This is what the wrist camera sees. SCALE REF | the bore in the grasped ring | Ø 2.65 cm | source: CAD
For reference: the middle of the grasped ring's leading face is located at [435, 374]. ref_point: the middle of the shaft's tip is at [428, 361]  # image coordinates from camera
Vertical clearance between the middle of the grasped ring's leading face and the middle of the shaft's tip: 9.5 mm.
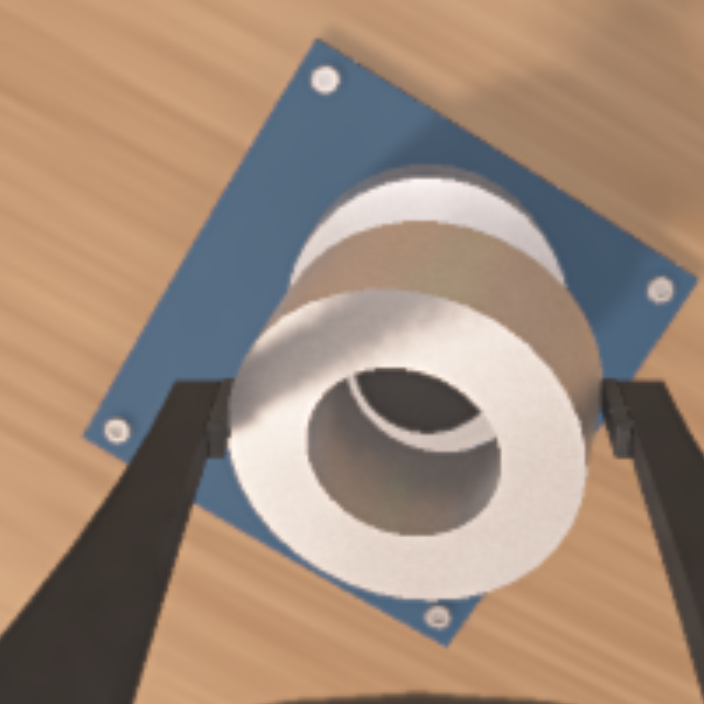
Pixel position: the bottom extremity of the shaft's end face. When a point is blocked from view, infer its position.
[428, 433]

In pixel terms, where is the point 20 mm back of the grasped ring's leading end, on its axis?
[404, 448]

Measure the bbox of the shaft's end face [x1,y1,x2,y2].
[353, 288, 503, 433]

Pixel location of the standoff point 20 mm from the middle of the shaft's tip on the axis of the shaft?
[429, 397]

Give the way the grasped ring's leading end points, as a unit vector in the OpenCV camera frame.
[0.21, -0.50, 0.84]

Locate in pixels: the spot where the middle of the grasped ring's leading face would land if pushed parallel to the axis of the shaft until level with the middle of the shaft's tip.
[434, 358]

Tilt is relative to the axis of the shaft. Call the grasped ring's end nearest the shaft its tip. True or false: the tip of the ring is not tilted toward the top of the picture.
False

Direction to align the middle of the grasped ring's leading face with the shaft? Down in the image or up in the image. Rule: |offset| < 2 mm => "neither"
neither

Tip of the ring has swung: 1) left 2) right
2

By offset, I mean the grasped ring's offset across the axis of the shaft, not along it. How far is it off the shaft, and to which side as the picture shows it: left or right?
0.9 mm to the right

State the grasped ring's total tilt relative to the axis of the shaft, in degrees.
19°
